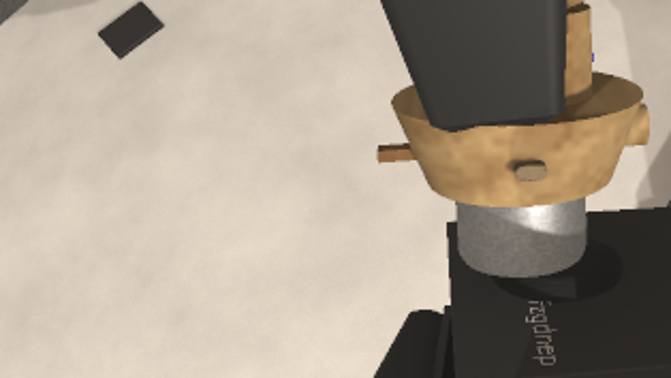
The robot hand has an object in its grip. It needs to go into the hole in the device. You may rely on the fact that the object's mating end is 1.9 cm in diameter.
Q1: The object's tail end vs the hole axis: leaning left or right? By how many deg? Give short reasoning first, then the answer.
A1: Tip at (522, 251)
10 mm back along its center line: (520, 188)
If it were straight, that would be at (520, 190)
The difference has a component of 0.3 px left
At about 6.92 px/mm, that's 0.3 / 6.92 = 0.0 mm
Its tail end leans asin(0.0 / 10) = 0° that way
Answer: 0°
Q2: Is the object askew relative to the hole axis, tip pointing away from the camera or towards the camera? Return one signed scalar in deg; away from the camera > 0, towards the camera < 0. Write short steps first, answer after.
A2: If it were straight, the object would be seen about 61° from end-on
It's seen about 66° from end-on
Its tail end leans 66 - 61 = 5° away from the camera, so its tip points towards the camera
Answer: -5
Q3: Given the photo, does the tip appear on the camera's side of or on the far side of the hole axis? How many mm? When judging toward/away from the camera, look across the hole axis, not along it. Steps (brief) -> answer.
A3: Tip at (522, 251), hole at (556, 266)
Gap along the axis ≈ 3.4 mm
Pushed straight in, it lands at (523, 271)
Its miss has a component of 4.2 px towards the camera
Scale that way ≈ 3.32 px/mm
Offset = 4.2 / 3.32 = 1.3 mm
Answer: 1.3 mm to the camera's side
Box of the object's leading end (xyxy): [462, 228, 582, 277]
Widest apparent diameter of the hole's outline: 136 px
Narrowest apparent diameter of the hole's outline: 69 px
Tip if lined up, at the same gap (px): (556, 246)
